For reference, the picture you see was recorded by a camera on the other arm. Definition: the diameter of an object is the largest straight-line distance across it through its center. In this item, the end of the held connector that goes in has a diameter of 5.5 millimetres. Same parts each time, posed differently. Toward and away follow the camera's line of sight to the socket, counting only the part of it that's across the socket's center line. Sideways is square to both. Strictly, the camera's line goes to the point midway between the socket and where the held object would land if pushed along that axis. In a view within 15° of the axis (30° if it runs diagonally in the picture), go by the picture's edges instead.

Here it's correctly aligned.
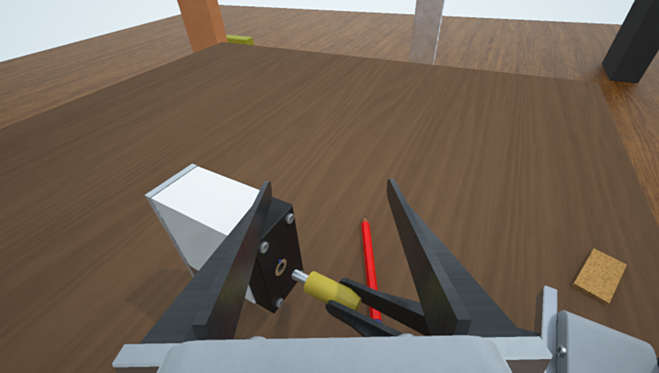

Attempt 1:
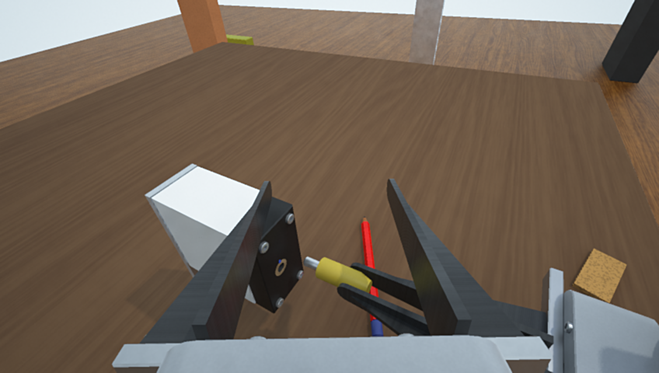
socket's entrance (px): (281, 267)
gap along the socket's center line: 10.1 mm

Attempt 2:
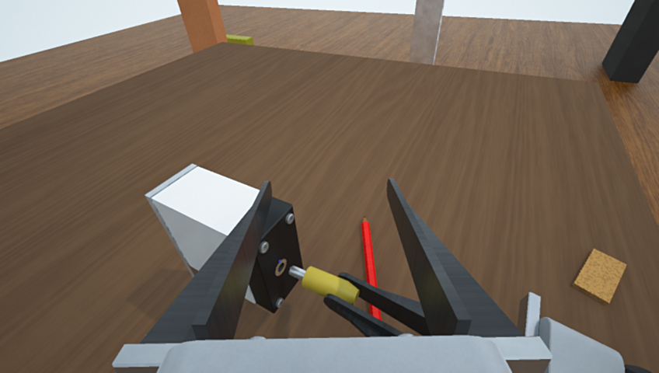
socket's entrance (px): (281, 267)
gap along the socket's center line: 6.3 mm

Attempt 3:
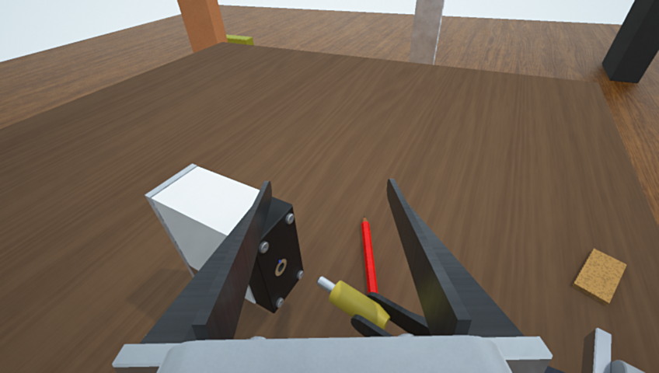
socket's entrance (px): (281, 267)
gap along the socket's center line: 25.2 mm

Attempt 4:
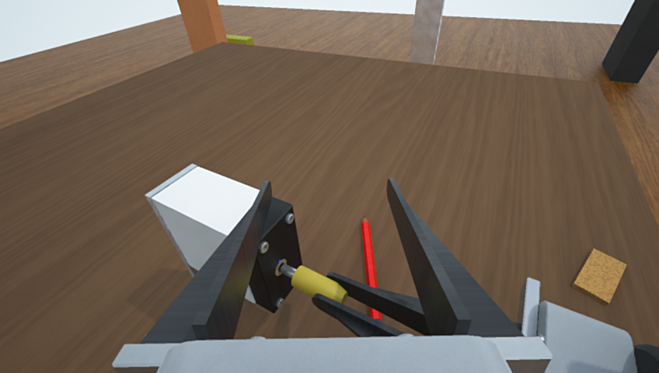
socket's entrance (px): (281, 267)
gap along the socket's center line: 0.8 mm

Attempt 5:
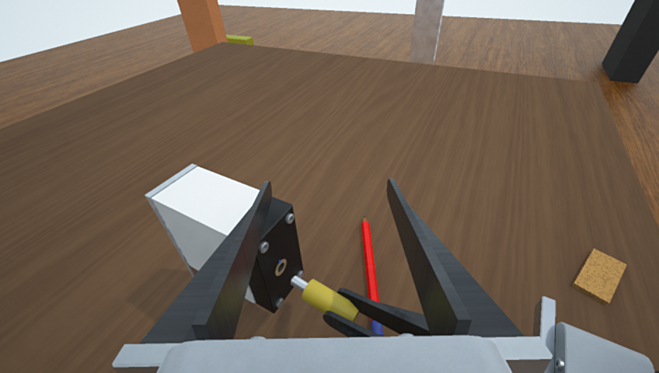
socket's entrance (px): (281, 267)
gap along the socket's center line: 9.5 mm

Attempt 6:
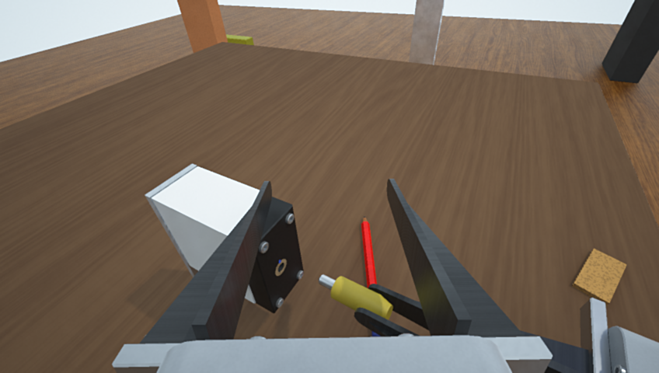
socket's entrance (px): (281, 267)
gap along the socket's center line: 25.4 mm

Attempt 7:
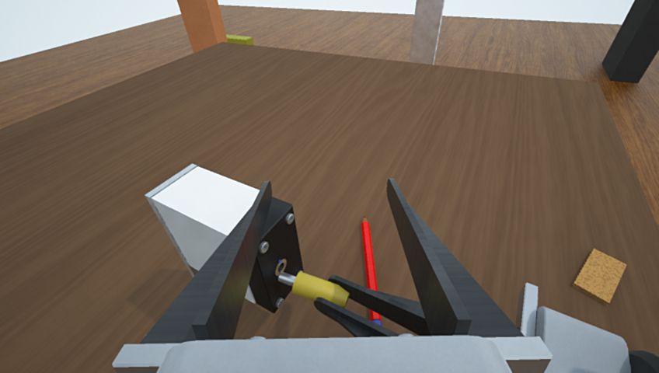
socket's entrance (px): (281, 267)
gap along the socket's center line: 2.0 mm
